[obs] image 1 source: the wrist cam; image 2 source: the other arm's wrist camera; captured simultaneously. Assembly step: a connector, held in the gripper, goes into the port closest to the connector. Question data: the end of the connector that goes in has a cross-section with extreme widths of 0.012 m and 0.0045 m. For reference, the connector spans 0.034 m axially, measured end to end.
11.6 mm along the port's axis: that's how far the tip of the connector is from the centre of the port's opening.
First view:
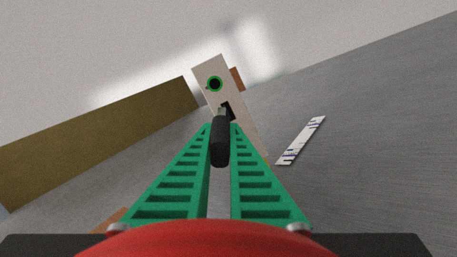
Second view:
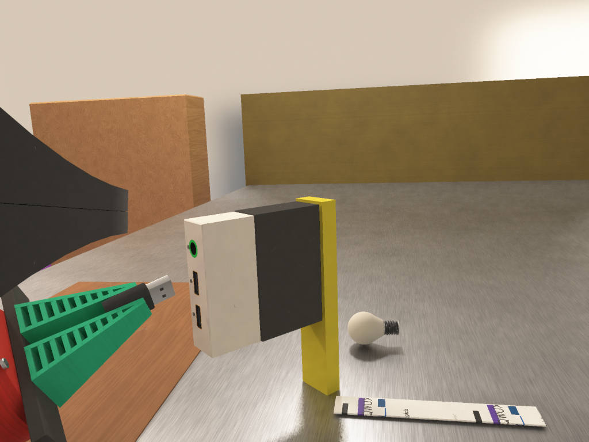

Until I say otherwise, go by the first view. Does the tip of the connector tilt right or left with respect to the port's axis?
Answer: right
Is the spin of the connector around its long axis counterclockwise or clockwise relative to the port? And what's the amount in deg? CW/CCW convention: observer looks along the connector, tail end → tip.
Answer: 25.3 degrees clockwise
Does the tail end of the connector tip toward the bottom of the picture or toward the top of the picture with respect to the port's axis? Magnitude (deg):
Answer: 19.4 degrees down
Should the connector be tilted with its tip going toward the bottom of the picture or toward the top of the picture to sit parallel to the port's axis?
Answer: down
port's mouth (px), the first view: x=228, y=111
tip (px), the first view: x=221, y=116
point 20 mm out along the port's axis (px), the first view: x=230, y=116
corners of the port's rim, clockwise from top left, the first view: x=220, y=104, x=227, y=100, x=236, y=118, x=228, y=122
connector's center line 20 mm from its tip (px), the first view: x=220, y=136
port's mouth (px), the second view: x=196, y=283
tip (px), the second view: x=171, y=285
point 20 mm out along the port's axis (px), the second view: x=159, y=291
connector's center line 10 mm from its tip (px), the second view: x=153, y=293
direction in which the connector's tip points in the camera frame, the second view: [0.85, -0.38, 0.37]
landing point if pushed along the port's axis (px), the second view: x=192, y=280
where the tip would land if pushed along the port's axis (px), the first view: x=221, y=113
